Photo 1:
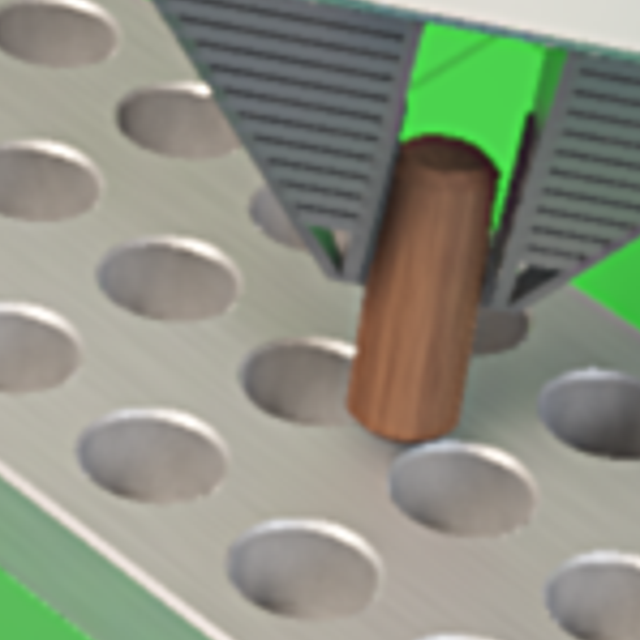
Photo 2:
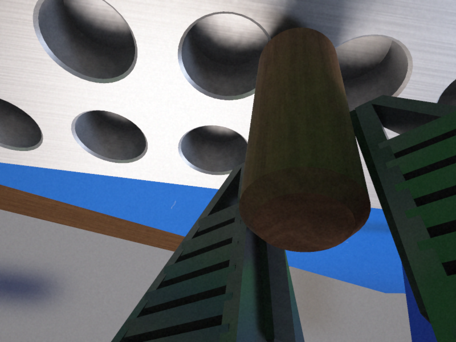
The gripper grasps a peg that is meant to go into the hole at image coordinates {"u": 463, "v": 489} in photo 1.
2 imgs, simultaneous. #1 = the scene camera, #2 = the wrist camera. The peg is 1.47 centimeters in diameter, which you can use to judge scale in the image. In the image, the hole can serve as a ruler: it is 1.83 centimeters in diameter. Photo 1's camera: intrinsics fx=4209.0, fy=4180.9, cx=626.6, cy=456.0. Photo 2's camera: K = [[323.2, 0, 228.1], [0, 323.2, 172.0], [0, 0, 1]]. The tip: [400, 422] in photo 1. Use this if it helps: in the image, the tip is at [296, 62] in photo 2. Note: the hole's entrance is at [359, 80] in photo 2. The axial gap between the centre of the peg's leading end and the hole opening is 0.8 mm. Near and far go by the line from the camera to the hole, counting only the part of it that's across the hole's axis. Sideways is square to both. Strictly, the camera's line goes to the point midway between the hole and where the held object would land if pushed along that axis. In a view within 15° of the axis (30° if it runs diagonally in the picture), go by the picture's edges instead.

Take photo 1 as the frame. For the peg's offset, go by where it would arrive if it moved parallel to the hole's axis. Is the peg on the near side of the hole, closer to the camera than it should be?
No

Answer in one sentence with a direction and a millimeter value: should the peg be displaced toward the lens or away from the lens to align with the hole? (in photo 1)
It should be displaced 11 mm toward the lens.

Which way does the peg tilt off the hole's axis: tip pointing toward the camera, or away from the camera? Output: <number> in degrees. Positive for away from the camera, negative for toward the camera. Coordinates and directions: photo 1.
-7.1

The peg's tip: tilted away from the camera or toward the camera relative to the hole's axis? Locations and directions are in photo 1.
toward

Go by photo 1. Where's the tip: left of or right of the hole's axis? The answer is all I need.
left

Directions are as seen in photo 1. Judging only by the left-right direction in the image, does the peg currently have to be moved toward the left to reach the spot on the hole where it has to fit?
No
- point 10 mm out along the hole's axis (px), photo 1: [474, 426]
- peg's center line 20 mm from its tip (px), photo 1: [423, 285]
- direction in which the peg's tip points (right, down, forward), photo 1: [-0.17, 0.86, 0.49]
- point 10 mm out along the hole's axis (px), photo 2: [369, 112]
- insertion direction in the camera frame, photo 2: [0.06, -0.78, 0.62]
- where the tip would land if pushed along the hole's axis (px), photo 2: [296, 59]
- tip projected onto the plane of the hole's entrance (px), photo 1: [400, 427]
